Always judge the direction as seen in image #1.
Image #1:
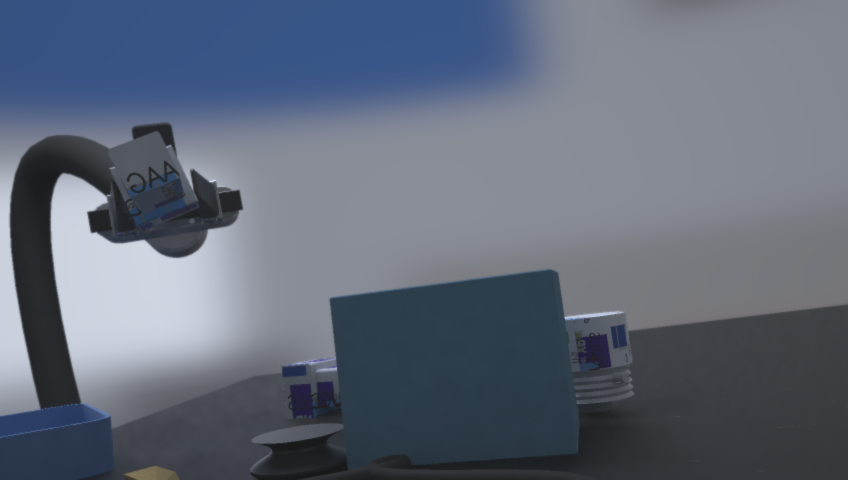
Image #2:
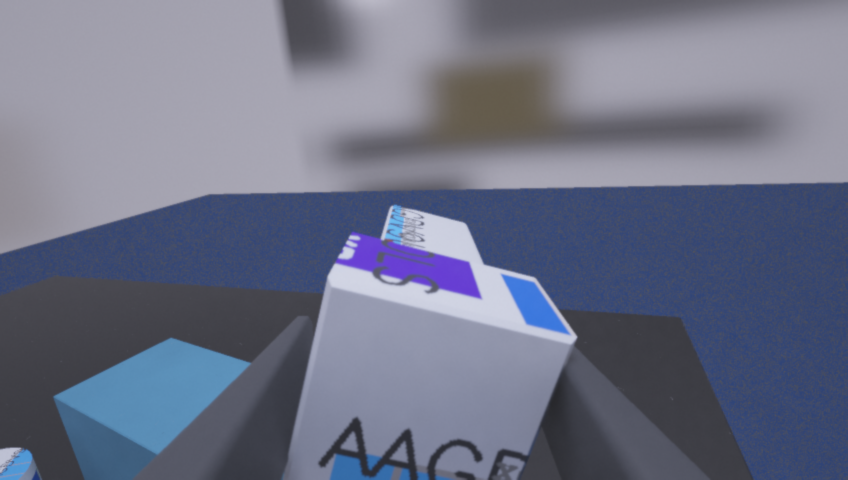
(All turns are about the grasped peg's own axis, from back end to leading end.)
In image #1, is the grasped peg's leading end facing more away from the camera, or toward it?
Toward
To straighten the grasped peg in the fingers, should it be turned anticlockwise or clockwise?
Clockwise
